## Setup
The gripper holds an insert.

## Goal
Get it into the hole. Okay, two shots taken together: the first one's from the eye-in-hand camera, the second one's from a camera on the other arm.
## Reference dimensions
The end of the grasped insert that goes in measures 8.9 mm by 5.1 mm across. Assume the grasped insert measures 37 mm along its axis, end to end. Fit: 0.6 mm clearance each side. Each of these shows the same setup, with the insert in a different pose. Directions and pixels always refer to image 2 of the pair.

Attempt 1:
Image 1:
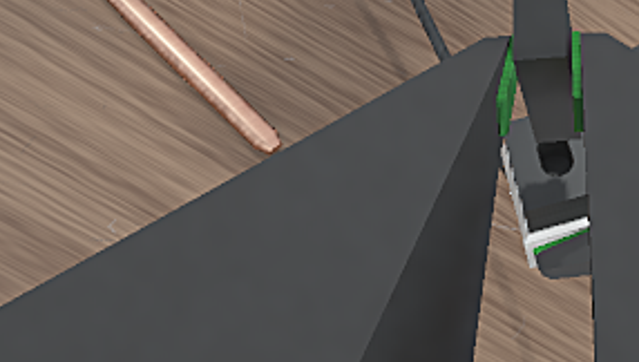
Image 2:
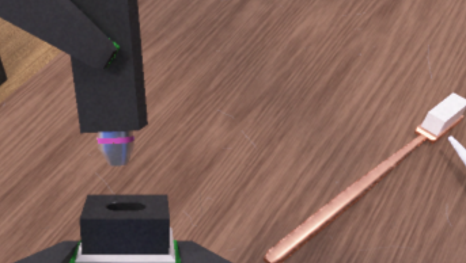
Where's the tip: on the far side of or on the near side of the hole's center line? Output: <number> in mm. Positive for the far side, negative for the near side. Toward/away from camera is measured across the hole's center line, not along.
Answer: -2

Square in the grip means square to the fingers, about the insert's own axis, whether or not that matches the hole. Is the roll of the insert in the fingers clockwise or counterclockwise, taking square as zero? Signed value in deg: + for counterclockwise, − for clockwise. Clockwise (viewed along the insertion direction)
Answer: 0

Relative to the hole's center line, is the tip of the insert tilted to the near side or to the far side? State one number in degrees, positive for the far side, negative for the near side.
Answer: -4
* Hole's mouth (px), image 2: (126, 206)
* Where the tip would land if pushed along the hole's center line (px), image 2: (119, 208)

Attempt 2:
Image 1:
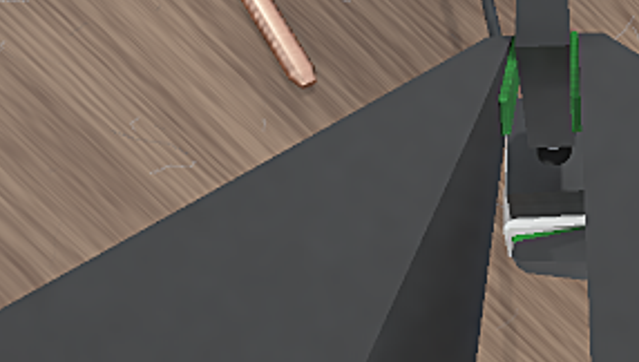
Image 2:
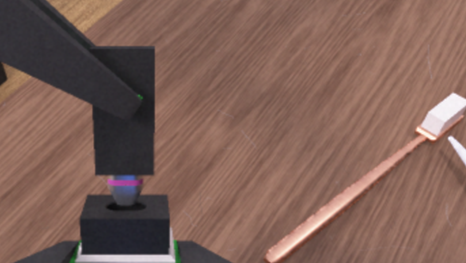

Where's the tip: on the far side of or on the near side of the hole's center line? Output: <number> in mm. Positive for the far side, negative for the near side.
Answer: 0

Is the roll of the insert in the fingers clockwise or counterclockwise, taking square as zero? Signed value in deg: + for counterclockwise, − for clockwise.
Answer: 0

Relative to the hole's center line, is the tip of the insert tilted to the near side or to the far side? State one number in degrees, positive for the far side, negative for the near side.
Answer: 0
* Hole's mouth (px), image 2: (126, 206)
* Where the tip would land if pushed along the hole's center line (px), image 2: (126, 206)

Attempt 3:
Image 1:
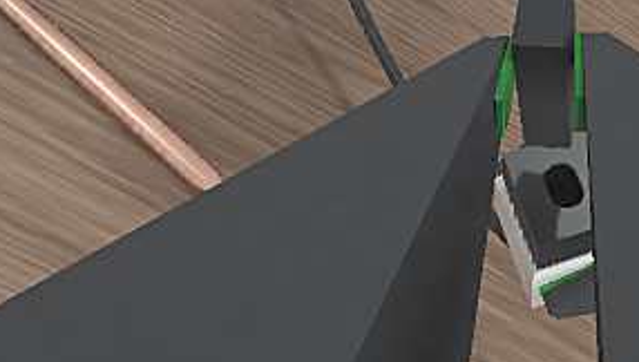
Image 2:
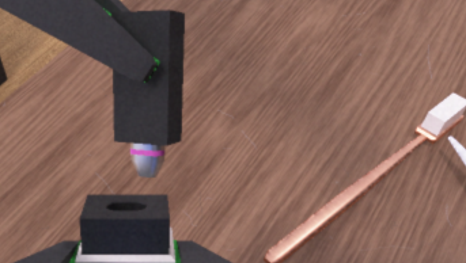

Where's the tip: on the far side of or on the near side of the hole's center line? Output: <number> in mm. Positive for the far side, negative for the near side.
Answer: 0

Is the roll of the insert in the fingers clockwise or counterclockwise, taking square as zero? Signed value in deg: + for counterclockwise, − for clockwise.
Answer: -7

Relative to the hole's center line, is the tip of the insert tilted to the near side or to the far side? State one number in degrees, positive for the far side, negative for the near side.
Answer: -5
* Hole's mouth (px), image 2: (126, 206)
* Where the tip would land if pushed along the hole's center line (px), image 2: (147, 205)
